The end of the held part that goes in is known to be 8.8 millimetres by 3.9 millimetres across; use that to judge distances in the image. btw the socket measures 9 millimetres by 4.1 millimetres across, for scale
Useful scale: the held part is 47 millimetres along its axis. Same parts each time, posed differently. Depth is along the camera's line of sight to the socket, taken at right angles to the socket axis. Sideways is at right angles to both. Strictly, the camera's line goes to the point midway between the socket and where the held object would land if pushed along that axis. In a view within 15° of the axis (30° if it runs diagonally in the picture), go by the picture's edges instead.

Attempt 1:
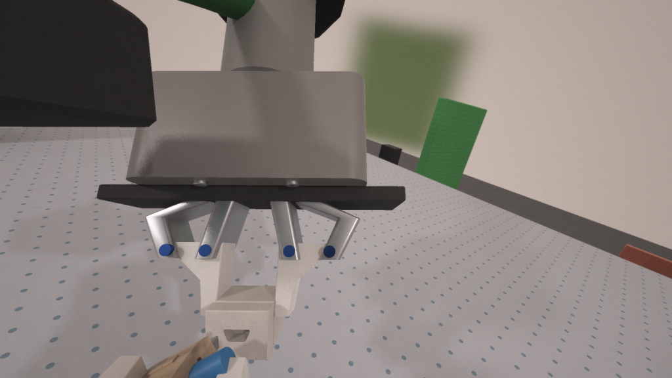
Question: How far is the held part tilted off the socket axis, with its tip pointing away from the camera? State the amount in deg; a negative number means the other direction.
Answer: 0
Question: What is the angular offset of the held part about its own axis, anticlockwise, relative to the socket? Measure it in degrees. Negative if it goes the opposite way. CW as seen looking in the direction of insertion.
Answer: 29
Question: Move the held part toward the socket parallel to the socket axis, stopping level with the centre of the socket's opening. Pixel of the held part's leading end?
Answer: (220,332)

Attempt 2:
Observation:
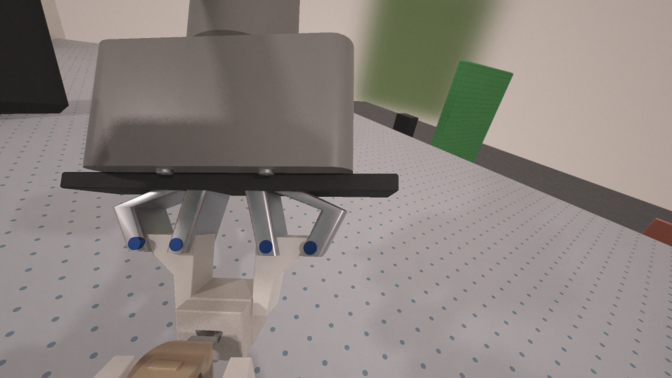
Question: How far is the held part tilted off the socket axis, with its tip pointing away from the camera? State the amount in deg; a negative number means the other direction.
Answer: 0
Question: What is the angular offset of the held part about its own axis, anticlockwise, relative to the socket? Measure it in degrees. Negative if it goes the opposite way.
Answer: 0
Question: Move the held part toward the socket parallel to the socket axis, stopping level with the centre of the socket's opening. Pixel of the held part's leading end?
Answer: (209,336)

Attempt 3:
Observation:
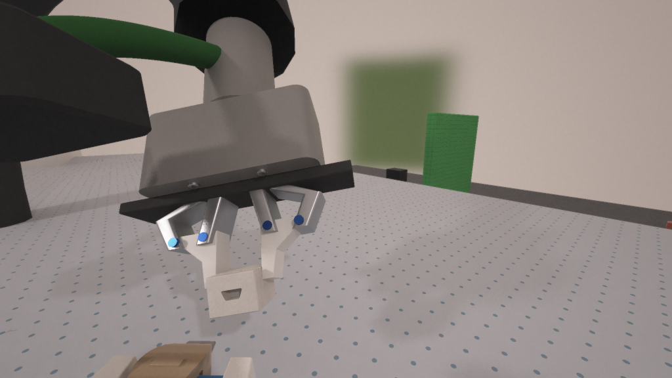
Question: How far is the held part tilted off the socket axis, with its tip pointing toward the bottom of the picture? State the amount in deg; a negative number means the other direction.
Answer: -7
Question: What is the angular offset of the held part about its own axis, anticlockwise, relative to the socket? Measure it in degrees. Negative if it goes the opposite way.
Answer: -11
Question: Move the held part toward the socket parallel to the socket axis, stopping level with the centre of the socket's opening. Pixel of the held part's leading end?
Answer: (242,314)

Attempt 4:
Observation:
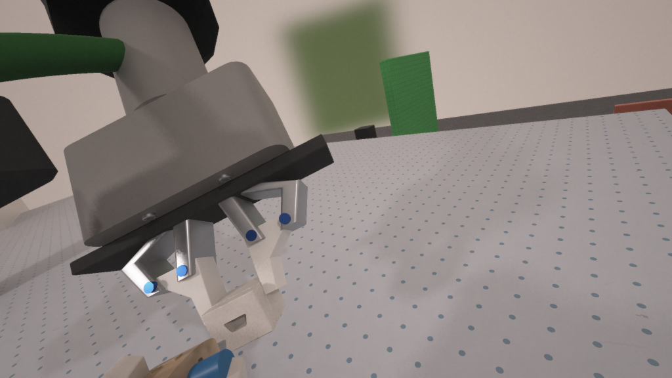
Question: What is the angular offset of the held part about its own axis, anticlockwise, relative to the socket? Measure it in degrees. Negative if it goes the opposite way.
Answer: 1
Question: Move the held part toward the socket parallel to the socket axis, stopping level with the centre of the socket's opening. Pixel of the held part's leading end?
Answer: (236,324)
